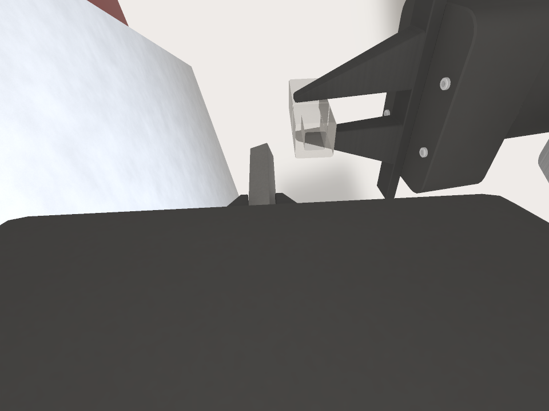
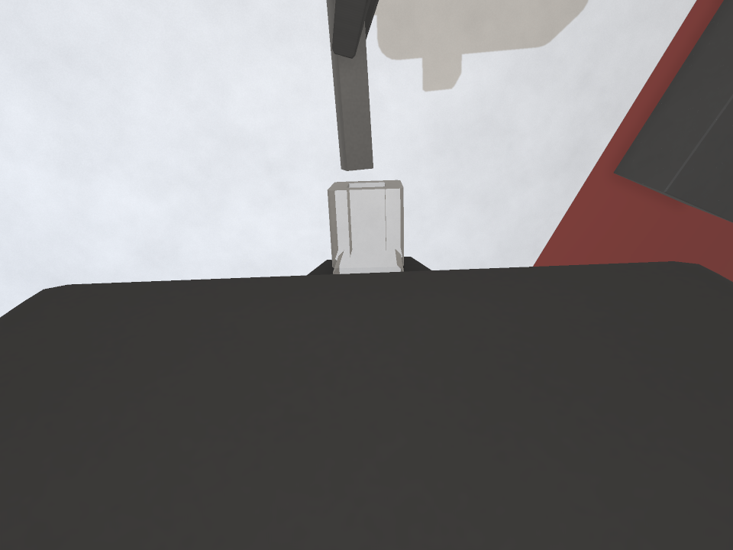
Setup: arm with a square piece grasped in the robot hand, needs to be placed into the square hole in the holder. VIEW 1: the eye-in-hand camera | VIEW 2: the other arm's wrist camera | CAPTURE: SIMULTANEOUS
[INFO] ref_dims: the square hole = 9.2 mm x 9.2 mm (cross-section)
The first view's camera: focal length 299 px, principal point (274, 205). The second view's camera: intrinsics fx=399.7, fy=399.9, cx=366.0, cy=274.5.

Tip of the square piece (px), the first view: (261, 152)
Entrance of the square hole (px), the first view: (315, 141)
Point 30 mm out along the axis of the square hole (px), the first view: (325, 183)
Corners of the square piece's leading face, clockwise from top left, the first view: (249, 148), (267, 142), (273, 157), (257, 162)
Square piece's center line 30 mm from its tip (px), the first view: (262, 199)
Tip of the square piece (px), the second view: (356, 168)
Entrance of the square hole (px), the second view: (366, 184)
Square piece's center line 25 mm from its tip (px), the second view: (350, 76)
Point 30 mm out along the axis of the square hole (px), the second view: (361, 46)
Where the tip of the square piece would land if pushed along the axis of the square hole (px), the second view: (357, 175)
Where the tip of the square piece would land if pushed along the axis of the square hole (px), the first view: (262, 150)

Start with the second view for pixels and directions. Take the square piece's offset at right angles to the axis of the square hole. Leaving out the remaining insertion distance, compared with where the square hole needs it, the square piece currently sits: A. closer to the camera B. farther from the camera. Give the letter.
B

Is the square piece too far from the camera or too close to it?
Too far from the camera, by 23.8 mm.

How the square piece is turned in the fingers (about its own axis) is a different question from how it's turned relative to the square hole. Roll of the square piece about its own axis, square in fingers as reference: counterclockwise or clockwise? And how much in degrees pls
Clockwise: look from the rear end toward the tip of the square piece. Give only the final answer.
Counterclockwise, 19.9°

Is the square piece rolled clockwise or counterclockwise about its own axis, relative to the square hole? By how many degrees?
Counterclockwise, 18.3°

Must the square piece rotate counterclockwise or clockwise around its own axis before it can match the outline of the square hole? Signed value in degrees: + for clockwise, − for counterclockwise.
18.3

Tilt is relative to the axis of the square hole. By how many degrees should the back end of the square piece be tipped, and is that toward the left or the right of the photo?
1.9°, toward the right.

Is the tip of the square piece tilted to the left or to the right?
The tip is tilted to the right.

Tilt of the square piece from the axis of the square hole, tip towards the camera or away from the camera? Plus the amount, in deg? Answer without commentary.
Away, 0.8°

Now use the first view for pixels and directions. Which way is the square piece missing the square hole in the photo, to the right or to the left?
It's missing it to the left.

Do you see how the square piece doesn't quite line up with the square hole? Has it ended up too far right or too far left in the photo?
It's ended up too far left.
